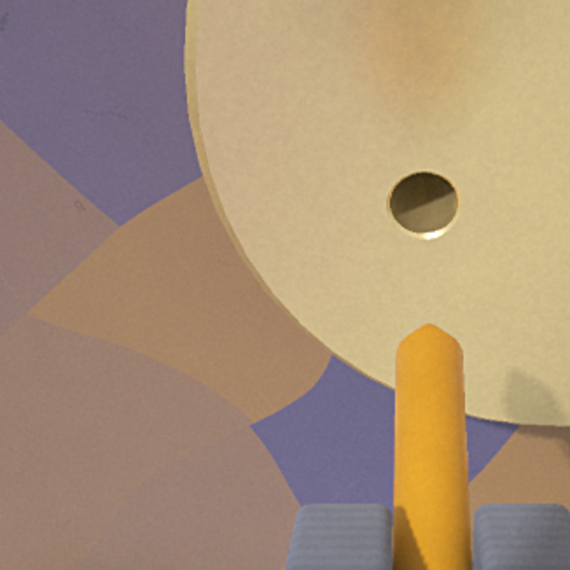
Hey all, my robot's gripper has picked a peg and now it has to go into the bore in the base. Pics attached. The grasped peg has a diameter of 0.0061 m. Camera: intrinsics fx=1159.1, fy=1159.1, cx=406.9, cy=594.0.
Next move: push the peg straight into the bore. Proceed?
Yes. It's lined up and straight, so guide it straight in.
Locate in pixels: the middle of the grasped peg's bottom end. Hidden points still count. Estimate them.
(428,331)
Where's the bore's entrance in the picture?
(424,205)
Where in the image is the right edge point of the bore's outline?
(458,204)
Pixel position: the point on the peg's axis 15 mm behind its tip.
(430,443)
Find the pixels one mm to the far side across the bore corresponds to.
8.7
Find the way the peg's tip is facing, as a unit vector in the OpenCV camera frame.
[0.00, -0.77, 0.64]
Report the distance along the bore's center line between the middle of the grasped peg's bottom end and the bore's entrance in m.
0.020 m
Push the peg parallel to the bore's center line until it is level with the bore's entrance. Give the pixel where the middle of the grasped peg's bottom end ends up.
(426,207)
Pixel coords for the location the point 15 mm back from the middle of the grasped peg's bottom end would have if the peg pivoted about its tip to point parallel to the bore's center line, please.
(430,443)
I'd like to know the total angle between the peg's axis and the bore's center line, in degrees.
0°
